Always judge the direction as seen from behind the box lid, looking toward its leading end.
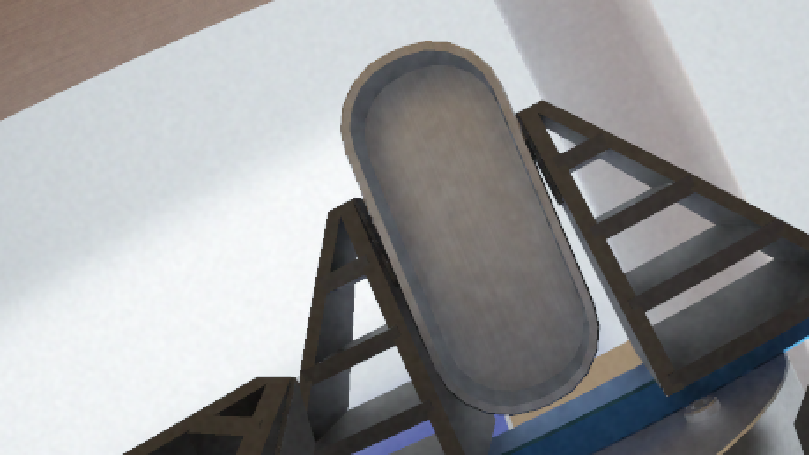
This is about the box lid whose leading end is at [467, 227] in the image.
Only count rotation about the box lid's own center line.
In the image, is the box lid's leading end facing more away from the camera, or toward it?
toward
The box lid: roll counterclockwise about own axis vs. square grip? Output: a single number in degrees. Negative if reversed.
4
